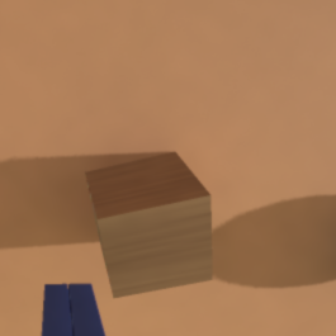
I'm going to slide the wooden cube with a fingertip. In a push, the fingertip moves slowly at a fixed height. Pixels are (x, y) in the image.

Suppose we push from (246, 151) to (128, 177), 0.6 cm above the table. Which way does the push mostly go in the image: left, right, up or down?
left

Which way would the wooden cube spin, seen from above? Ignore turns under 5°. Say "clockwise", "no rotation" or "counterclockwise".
counterclockwise
